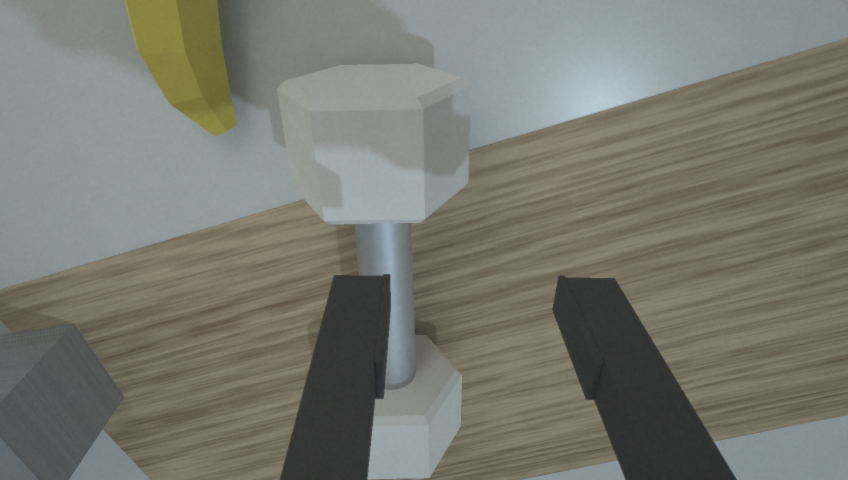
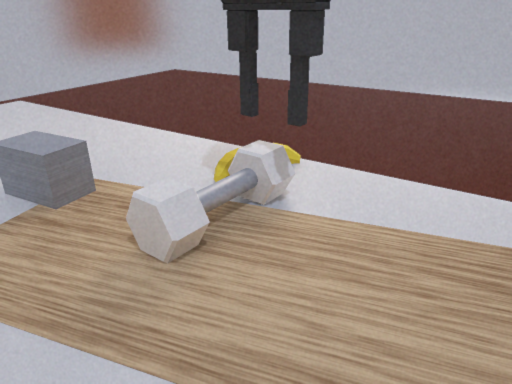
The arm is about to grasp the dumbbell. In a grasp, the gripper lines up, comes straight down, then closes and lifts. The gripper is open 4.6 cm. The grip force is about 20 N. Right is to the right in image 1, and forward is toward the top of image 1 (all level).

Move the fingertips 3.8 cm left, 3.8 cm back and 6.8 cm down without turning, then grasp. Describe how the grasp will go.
It slips out of the fingers as they lift.
